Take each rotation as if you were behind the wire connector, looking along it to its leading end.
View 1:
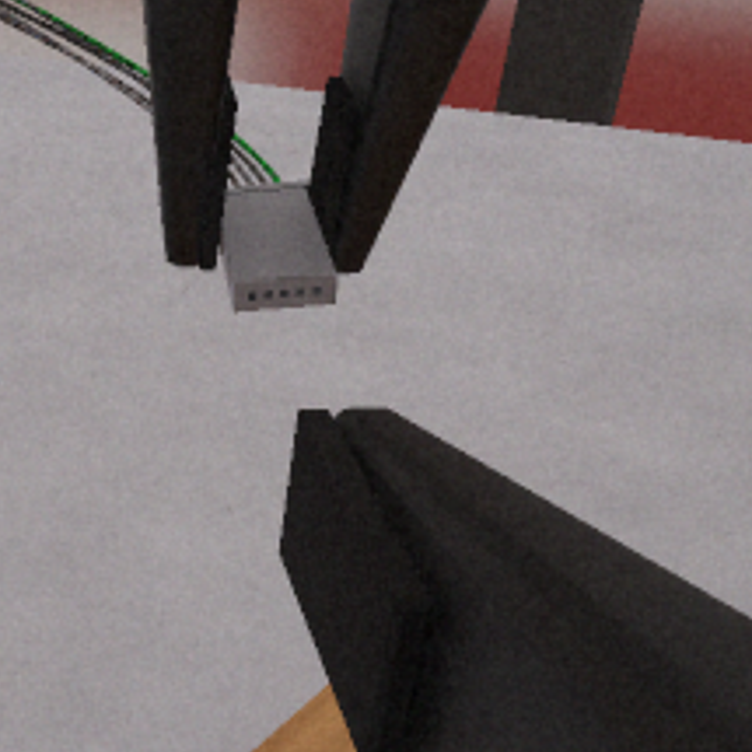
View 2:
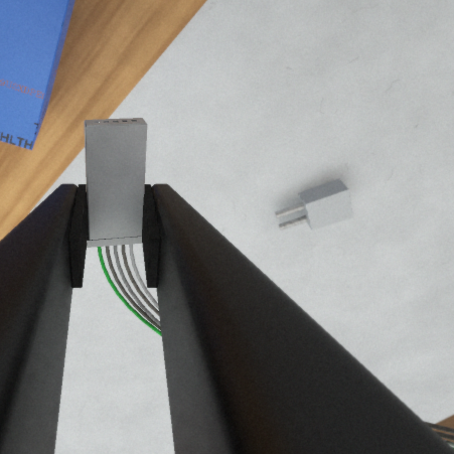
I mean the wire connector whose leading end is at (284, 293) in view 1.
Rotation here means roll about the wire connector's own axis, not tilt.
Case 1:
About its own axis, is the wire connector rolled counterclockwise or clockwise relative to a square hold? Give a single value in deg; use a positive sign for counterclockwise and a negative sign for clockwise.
-8

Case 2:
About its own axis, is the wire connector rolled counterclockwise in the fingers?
No

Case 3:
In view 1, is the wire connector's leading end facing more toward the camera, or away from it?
Toward
